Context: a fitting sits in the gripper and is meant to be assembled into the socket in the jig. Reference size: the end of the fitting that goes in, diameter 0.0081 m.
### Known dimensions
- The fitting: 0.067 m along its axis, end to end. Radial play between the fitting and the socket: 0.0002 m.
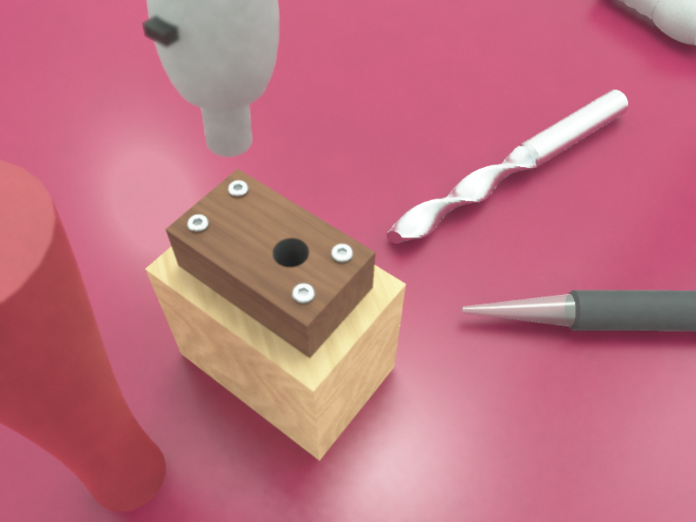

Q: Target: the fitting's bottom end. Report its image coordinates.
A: x=229, y=142
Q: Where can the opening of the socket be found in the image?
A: x=290, y=252
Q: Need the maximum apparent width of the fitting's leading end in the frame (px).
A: 44
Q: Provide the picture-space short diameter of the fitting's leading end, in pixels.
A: 29
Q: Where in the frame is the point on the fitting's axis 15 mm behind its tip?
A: x=221, y=71
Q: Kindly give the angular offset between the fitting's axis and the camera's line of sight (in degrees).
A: 48
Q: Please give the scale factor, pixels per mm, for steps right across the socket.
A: 4.4
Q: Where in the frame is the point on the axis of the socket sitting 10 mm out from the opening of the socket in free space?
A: x=287, y=225
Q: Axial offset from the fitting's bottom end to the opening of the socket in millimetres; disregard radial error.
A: 38.9 mm
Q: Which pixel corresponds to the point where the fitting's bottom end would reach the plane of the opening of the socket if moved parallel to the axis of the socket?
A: x=253, y=267
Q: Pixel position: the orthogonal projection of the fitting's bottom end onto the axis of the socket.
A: x=277, y=125
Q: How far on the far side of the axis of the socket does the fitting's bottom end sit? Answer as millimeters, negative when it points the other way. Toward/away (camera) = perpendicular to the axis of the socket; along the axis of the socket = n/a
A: -2.7
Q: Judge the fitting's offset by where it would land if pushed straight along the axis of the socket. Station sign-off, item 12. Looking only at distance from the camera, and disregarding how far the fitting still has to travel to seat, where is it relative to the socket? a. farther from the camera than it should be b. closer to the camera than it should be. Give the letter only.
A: b
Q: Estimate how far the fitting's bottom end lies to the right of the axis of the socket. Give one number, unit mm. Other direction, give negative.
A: -8.9
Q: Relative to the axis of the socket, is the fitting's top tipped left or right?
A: right
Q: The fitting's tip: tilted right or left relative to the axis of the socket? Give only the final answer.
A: left
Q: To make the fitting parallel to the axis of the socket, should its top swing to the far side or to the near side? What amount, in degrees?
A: 2° to the near side
